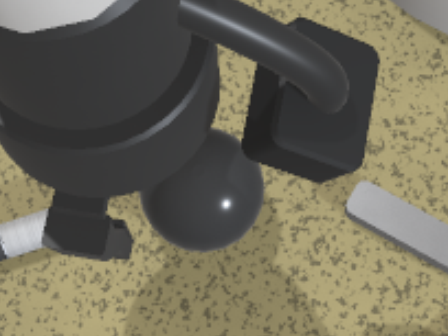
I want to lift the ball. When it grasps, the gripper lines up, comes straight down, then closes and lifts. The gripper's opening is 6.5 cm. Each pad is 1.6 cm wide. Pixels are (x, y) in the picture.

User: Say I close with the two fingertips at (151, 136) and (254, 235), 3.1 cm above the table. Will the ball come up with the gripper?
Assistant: Yes.
